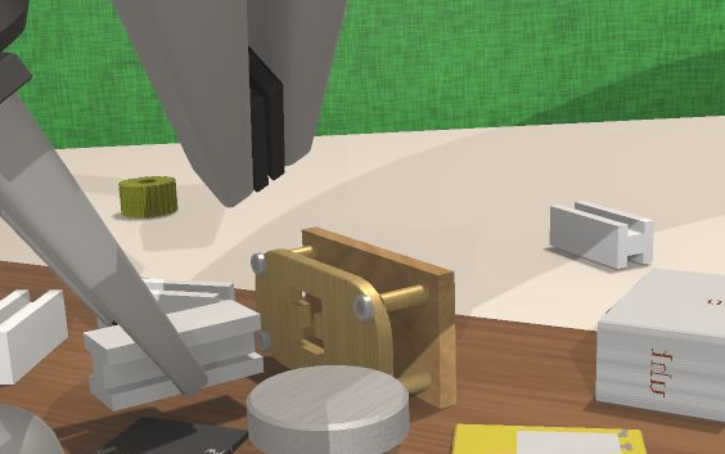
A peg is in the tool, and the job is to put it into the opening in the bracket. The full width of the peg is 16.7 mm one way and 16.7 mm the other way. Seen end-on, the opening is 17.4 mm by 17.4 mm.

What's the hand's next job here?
It's lined up and straight, so push it straight in.
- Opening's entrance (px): (306, 321)
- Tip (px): (247, 335)
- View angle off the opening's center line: 61°
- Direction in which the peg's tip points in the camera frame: [0.86, -0.18, 0.48]
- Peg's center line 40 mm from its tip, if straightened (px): (111, 368)
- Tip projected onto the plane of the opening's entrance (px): (306, 321)
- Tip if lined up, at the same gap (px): (247, 335)
